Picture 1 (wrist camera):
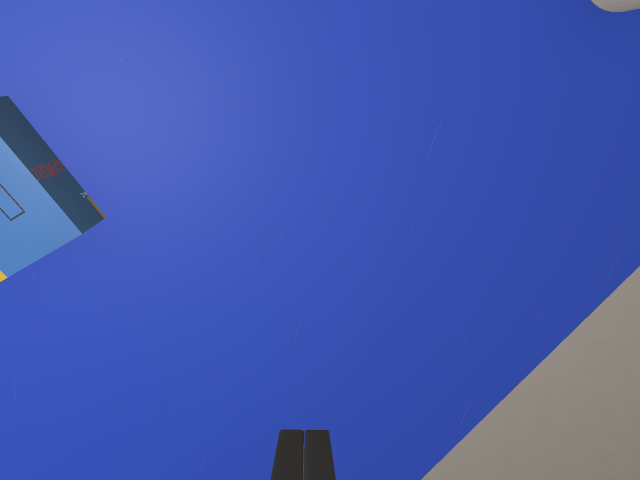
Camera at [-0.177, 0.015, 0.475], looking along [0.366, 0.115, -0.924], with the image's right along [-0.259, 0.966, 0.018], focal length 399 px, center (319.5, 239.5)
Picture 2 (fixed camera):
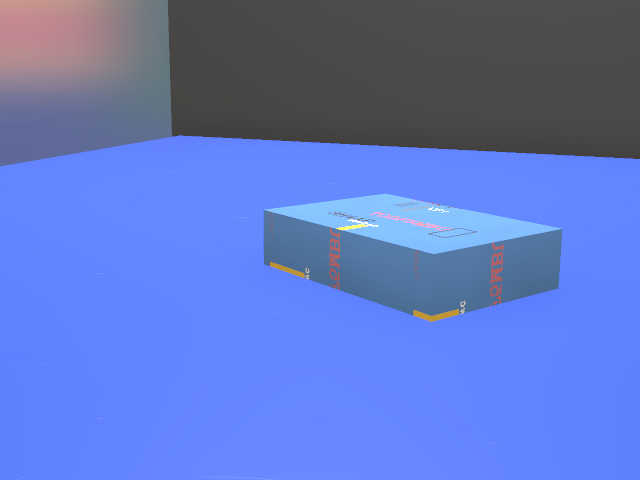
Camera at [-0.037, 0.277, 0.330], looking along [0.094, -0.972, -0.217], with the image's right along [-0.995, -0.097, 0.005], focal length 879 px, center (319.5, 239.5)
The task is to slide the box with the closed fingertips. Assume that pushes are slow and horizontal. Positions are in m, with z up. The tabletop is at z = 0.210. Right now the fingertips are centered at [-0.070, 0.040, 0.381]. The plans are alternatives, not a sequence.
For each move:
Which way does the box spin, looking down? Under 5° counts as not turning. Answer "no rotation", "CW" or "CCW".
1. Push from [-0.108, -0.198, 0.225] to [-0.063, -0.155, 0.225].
CW
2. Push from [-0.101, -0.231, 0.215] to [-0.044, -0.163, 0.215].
CW
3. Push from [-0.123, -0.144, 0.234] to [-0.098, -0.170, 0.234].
CCW
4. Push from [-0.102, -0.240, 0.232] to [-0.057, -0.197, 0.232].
no rotation
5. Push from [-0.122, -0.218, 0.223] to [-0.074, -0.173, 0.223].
CW
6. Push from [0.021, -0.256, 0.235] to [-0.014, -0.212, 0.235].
no rotation
